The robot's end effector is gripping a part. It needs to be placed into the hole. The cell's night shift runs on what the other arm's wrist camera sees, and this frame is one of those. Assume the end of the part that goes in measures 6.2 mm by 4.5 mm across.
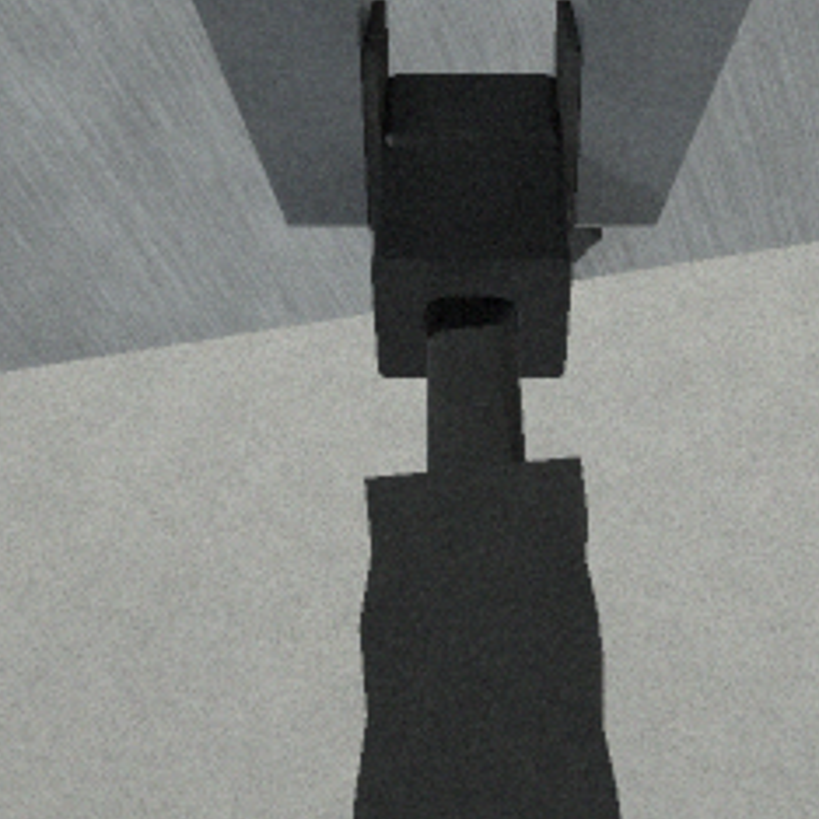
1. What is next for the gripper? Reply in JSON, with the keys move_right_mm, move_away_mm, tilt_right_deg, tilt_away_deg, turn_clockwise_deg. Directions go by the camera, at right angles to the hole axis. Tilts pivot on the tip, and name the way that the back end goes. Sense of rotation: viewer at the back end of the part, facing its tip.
{"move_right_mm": 0.0, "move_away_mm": 2.7, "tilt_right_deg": -2, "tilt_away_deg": -3, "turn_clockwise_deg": 8}

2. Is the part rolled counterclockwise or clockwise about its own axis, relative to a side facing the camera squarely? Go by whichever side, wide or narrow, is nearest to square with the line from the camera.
Counterclockwise

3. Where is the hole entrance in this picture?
(471, 321)

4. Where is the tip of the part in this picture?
(472, 347)

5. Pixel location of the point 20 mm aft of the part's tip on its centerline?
(483, 614)

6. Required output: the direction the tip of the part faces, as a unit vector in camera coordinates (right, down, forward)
[-0.03, -0.70, 0.71]

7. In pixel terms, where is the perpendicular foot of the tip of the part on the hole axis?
(471, 373)

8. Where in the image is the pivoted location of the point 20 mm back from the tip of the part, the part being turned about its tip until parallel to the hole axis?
(472, 604)

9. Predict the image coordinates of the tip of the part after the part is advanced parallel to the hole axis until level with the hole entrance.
(472, 295)
